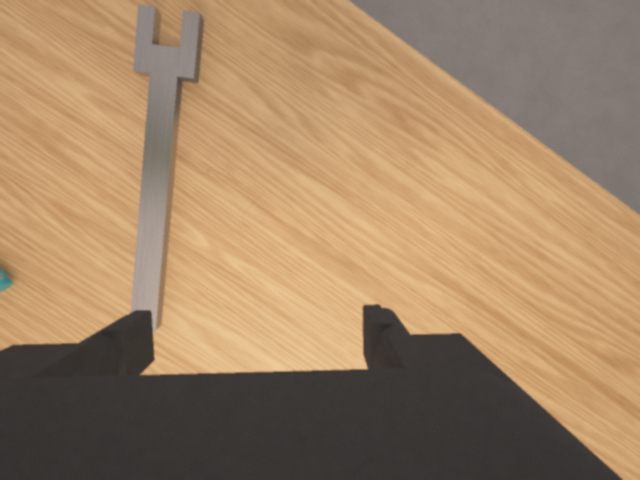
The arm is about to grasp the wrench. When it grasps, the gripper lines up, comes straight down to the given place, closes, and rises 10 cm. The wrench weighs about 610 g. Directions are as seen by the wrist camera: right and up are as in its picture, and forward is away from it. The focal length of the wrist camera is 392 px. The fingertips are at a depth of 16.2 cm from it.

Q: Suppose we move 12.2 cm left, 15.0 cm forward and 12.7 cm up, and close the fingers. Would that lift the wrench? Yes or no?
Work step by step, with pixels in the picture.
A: Open fingertips: [80, 129] and [189, 126]
Their height above the table: 0.6 cm
Way in: clear.
The fingers overlap it by 0.6 cm from their tips.
Width at the pads: 2.1 cm
Once gripped, the pads press on it head-on.
Weight: about 610 g
Center of mass: [159, 162], 2.8 cm horizontally from the middle of where it's gripped
The pads can hold that.
Answer: Yes

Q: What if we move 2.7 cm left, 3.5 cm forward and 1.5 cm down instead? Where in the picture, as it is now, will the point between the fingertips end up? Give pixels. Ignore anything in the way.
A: [216, 345]

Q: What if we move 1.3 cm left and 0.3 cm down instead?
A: [227, 340]
